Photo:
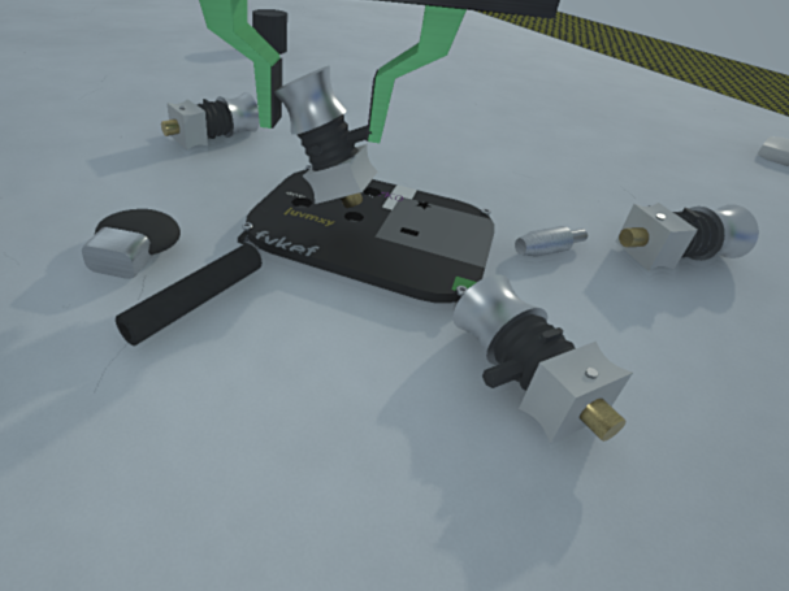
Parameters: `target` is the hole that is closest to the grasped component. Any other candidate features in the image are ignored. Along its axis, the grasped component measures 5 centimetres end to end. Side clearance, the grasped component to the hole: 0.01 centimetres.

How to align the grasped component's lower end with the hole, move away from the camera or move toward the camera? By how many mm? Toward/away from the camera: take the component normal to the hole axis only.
away, 6.9 mm
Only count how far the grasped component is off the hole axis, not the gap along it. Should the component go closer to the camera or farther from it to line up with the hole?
Farther
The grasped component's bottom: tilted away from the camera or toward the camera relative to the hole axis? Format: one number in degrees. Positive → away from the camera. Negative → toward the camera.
-10
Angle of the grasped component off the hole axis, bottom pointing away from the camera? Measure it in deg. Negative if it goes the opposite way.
-10
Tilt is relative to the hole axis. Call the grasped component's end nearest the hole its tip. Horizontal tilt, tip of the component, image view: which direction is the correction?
Left
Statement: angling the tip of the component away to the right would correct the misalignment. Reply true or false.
false
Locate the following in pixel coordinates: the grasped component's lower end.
[353, 203]
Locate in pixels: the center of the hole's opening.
[353, 216]
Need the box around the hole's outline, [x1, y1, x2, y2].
[344, 211, 363, 221]
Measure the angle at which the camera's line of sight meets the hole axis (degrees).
58°
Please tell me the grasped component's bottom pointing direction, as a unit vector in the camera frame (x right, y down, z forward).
[0.39, 0.85, 0.36]
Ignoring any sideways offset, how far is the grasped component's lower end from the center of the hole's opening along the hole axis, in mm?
10.2 mm
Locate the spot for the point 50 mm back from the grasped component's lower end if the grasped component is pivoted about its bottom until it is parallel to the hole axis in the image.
[368, 73]
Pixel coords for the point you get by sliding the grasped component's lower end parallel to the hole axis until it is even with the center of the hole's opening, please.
[351, 225]
